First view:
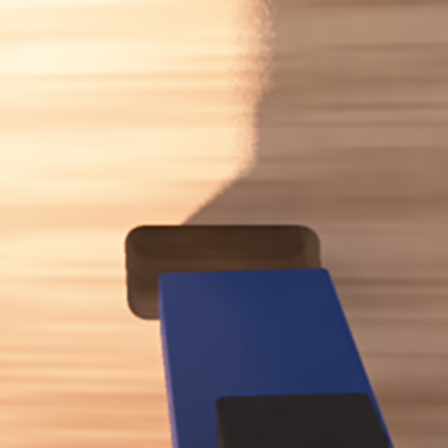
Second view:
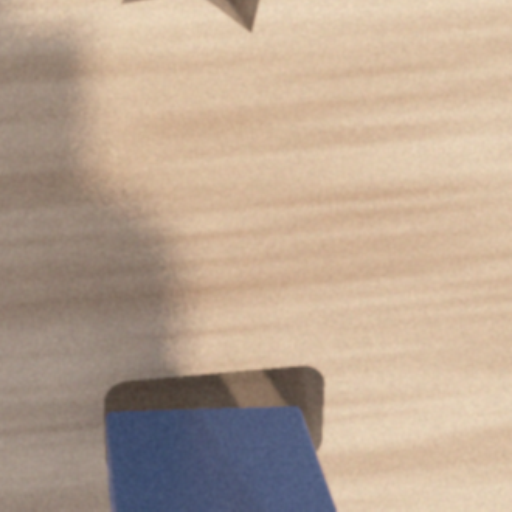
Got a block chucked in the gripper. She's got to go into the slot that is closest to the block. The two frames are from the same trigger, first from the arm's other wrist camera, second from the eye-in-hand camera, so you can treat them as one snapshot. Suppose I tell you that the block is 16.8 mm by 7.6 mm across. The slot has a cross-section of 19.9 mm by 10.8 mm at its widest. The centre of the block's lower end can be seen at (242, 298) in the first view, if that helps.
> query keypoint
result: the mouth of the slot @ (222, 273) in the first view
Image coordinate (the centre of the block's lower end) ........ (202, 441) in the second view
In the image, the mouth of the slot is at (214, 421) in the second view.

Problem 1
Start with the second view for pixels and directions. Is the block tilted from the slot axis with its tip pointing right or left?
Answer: Right
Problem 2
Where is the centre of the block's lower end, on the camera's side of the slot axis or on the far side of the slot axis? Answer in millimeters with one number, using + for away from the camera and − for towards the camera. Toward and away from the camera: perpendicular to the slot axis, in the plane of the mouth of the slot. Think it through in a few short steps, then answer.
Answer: The second view: tip at (202, 441), slot at (214, 421)
The first view: tip at (242, 298), slot at (222, 273)
Let g be the gap along the axis, d the offset away from the second view's camera, and s the offset to the right in the second view
s ≈ -1.5 mm
In the second view it looks 1.2 mm out along the axis: 0.7 g + 0.71 d + 0.01 s = 1.2
In the first view it looks 2.4 mm out along the axis: 0.54 g - 0.83 d + 0.14 s = 2.4
Solving: g = 3.0 mm, d = -1.2 mm
So: -1.2
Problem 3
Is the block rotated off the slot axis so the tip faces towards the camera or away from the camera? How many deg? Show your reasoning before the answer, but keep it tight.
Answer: If it were straight, the block would be seen about 45° from end-on
It's seen about 39° from end-on
Its tail end leans 45 - 39 = 6° towards the camera, so its tip points away from the camera
So: 6° away
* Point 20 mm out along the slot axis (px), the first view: (238, 415)
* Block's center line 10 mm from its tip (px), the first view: (260, 375)
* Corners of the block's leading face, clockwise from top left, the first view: (164, 274), (320, 269), (319, 323), (166, 327)
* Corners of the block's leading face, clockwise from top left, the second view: (113, 413), (291, 407), (290, 469), (115, 474)
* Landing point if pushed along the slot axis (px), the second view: (194, 416)
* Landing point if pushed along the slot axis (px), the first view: (240, 281)
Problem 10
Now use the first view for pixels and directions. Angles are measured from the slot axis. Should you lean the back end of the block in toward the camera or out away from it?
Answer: toward
